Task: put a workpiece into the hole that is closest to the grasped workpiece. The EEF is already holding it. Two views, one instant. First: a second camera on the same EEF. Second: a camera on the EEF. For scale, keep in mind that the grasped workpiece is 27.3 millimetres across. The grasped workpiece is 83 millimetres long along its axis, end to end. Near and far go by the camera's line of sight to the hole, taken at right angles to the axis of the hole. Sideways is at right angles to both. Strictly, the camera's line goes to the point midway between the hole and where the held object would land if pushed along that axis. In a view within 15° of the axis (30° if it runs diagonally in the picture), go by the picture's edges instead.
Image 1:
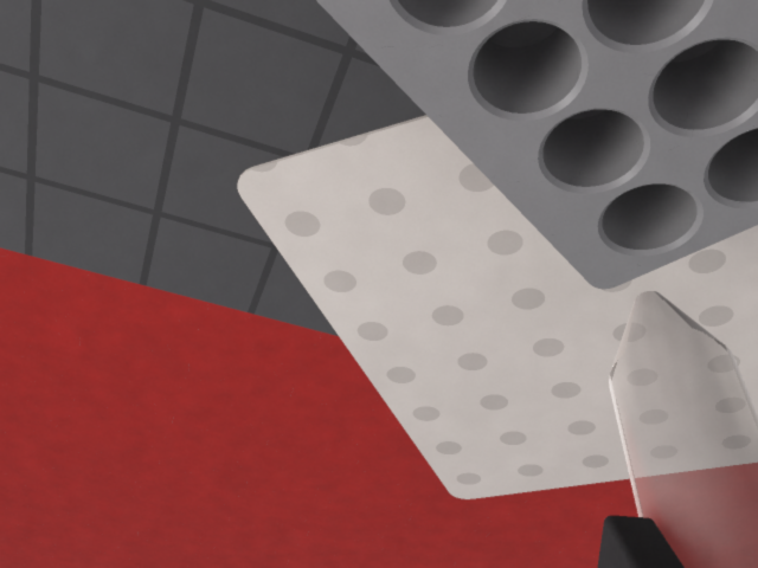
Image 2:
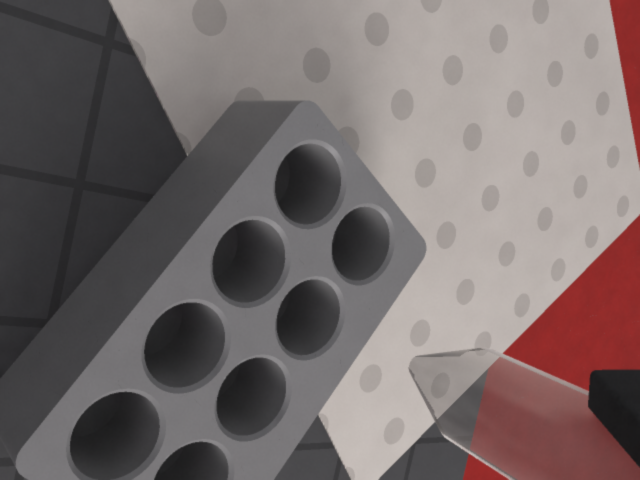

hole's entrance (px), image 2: [311, 318]
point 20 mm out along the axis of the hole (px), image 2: [343, 332]
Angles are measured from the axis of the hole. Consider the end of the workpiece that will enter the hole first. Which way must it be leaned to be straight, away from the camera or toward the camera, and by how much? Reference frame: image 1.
Toward the camera, 6°
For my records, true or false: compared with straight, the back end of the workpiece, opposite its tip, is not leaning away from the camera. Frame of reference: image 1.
True
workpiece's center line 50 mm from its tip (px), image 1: [701, 471]
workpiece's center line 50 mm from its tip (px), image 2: [546, 435]
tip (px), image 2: [417, 366]
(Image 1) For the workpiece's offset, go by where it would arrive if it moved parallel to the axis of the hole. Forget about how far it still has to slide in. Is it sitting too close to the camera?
Yes
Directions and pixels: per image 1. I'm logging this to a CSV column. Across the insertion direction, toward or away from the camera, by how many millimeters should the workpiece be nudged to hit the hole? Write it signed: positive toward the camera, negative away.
-4.7
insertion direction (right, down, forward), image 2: [-0.58, -0.16, 0.80]
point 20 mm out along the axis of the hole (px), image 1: [601, 197]
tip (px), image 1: [648, 301]
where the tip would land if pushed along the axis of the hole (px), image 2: [296, 312]
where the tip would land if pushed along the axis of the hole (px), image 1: [612, 136]
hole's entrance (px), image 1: [593, 153]
